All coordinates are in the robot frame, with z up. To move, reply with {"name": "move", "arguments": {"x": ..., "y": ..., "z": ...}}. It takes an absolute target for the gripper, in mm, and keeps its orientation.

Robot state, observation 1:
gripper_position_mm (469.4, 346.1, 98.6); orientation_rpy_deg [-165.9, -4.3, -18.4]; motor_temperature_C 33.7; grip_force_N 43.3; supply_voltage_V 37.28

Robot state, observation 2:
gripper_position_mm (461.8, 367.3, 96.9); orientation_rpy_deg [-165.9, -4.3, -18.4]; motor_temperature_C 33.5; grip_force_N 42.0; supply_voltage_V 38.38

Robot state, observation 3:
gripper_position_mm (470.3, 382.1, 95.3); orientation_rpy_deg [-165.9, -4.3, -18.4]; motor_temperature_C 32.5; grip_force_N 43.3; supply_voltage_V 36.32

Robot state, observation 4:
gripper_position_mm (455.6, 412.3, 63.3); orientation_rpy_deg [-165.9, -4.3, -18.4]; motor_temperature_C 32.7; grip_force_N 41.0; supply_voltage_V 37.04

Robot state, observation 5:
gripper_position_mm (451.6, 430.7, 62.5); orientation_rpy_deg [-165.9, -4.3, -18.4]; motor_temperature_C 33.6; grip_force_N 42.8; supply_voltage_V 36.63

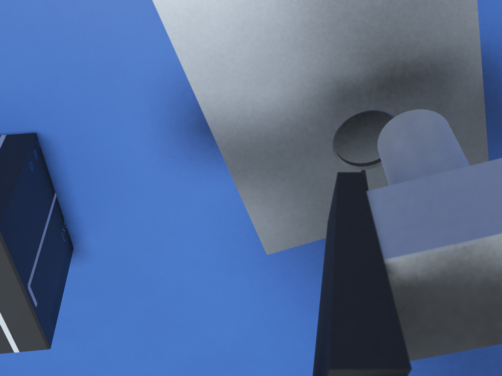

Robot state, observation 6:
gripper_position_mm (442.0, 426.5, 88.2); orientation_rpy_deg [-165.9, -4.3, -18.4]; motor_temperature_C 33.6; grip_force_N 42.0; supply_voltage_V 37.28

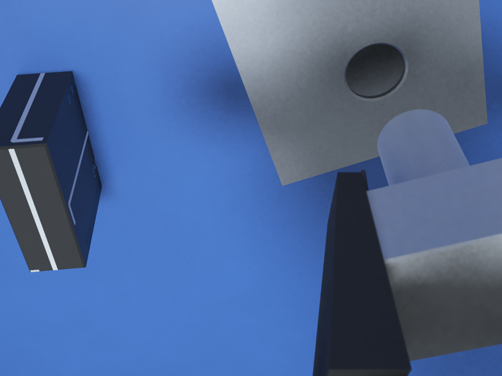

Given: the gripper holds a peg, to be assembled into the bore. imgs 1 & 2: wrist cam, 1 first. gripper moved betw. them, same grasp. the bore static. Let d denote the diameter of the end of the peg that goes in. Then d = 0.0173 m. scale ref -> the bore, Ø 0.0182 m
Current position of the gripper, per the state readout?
(442.0, 426.5, 88.2)

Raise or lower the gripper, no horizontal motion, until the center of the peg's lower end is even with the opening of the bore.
{"name": "move", "arguments": {"x": 442.0, "y": 426.5, "z": 45.9}}

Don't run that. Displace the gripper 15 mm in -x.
{"name": "move", "arguments": {"x": 427.0, "y": 426.5, "z": 88.2}}
